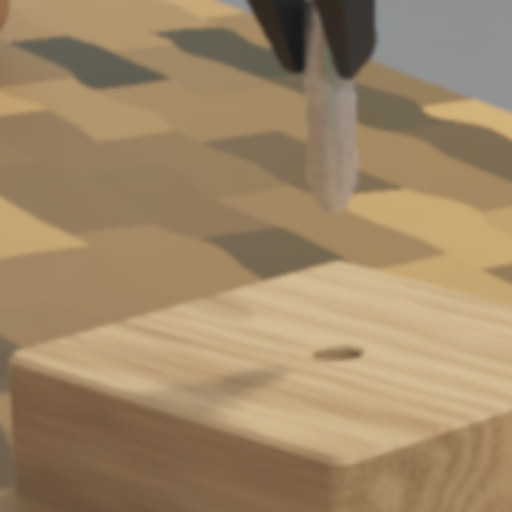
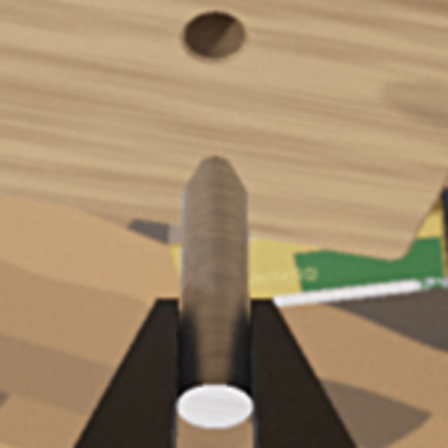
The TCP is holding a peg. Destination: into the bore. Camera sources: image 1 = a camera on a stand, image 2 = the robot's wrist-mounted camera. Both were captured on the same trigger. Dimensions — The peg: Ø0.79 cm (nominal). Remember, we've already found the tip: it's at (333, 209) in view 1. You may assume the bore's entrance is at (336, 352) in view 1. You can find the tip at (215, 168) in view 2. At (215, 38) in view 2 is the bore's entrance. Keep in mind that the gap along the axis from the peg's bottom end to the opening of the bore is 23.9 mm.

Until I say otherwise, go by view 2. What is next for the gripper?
It's lined up and straight, so slide it straight in.
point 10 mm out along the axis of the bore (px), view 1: (334, 293)
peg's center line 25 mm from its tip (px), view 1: (329, 57)
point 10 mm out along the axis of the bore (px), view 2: (215, 89)
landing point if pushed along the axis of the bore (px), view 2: (215, 39)
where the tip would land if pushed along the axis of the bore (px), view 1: (337, 352)
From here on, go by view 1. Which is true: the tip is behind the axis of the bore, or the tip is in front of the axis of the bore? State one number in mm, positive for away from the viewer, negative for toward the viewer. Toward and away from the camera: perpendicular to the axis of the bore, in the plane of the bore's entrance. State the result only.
0.2
